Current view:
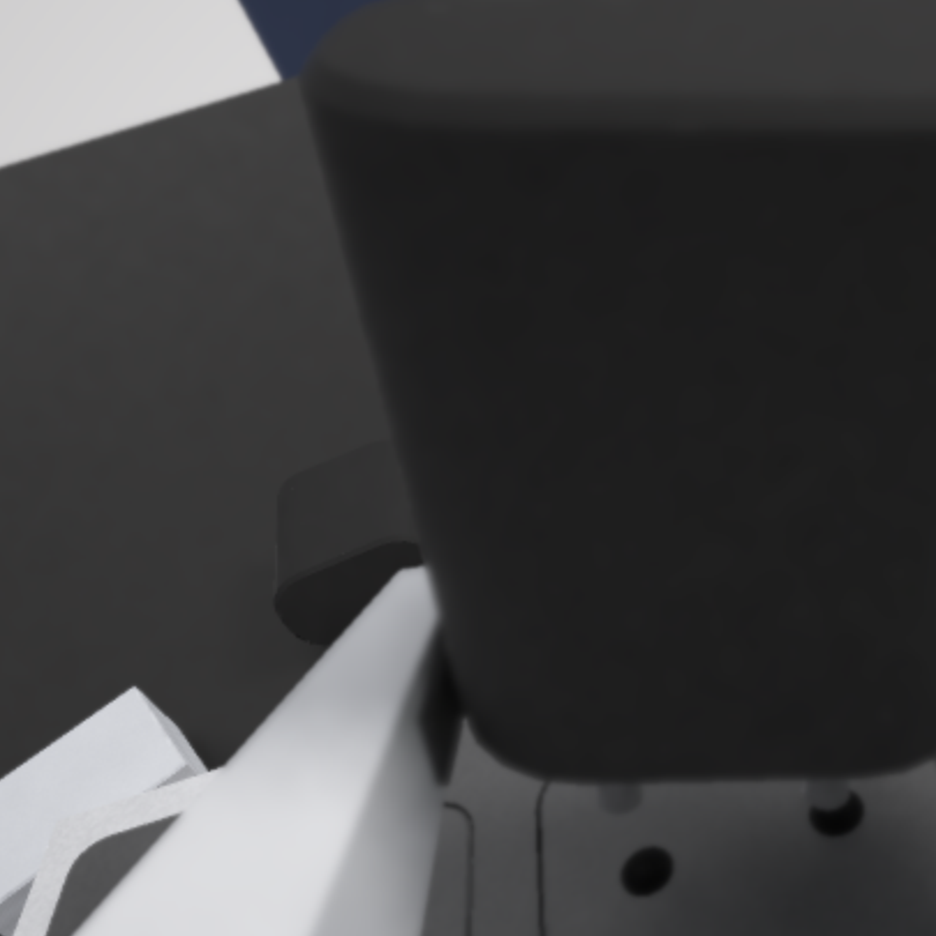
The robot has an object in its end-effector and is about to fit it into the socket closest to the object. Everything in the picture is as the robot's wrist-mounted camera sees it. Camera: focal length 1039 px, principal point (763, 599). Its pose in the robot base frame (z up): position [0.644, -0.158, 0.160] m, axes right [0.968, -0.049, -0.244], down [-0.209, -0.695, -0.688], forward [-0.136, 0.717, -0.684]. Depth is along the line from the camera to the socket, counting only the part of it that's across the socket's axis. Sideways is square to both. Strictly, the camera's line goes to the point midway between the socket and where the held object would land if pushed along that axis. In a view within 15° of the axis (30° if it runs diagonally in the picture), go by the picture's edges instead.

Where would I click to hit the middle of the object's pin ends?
(723, 796)
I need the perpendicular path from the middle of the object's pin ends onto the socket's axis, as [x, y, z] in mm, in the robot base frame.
[0.1, -1.3, 0.0]
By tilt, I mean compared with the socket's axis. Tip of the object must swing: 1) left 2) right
2
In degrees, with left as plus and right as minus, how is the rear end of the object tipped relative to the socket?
-15°
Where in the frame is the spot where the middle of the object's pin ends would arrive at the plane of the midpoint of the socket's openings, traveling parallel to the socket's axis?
(739, 830)
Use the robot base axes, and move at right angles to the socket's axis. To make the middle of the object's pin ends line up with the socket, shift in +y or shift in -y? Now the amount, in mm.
-y, 1 mm
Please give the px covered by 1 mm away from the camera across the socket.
8.7
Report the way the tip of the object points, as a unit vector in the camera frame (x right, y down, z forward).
[-0.02, 0.75, 0.67]
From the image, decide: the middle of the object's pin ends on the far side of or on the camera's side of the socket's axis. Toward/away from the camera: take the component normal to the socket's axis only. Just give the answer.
far side
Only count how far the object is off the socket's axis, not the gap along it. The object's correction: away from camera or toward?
Toward the camera.
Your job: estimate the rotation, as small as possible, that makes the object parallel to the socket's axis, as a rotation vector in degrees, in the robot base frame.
[2, -15, 0]
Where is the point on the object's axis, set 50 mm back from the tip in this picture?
(716, 283)
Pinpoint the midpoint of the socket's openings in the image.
(741, 841)
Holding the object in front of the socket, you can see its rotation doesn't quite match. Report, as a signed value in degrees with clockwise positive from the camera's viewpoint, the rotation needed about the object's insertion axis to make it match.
-8 degrees
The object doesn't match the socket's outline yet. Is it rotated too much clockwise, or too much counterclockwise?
It's rotated too much clockwise.
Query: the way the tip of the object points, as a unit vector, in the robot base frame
[-0.26, -0.04, -0.96]
